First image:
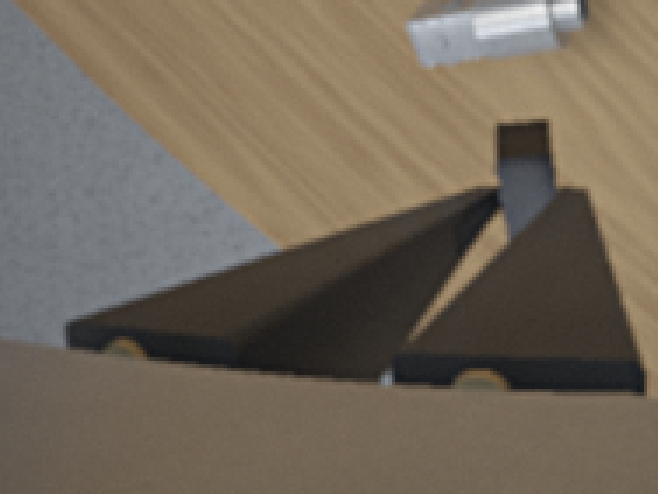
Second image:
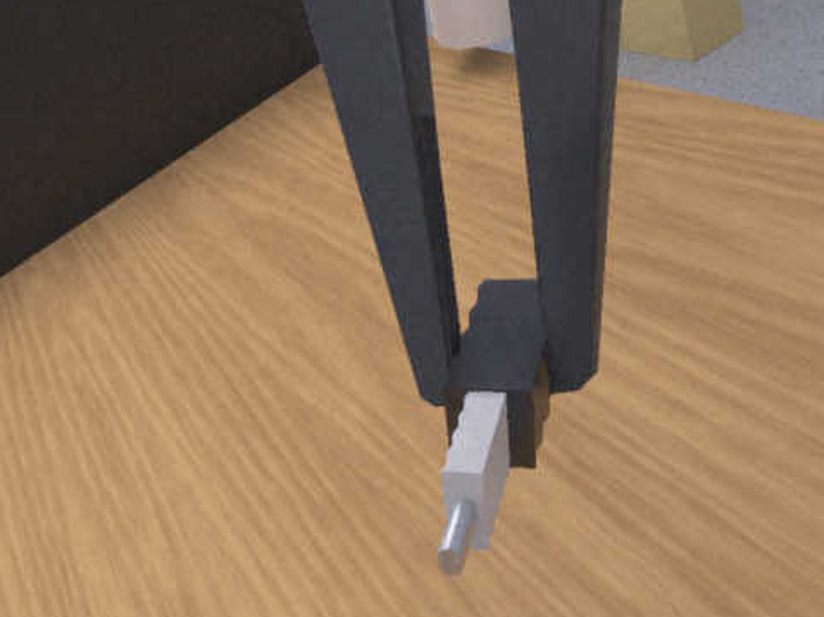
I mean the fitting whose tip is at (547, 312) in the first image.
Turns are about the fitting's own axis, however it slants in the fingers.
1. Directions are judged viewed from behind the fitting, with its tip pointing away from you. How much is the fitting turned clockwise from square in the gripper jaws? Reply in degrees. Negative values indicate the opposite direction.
-10
